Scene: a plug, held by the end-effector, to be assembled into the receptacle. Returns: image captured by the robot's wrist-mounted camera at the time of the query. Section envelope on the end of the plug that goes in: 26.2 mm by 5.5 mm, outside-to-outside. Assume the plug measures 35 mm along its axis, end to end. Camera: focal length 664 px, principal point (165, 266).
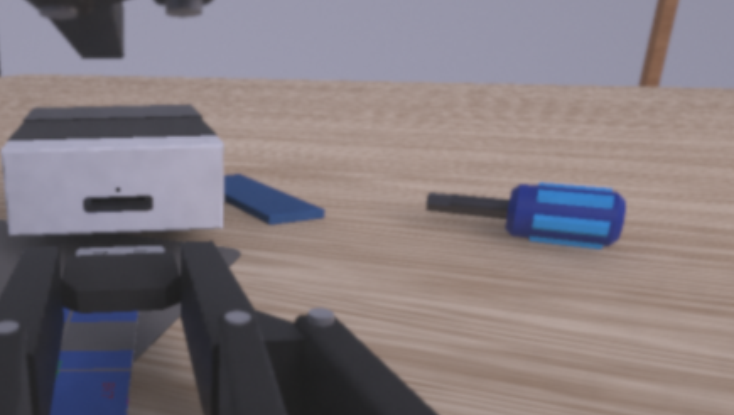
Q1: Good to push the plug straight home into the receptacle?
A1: Yes. It's lined up and straight, so guide it straight in.
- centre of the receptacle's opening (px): (118, 204)
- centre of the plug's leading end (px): (120, 255)
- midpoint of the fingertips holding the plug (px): (121, 284)
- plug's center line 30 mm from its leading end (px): (121, 293)
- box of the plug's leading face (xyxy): [76, 245, 164, 265]
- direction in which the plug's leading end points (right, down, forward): [-0.08, -0.34, 0.94]
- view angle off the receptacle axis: 15 degrees
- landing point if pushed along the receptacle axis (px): (118, 203)
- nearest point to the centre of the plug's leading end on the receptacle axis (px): (120, 256)
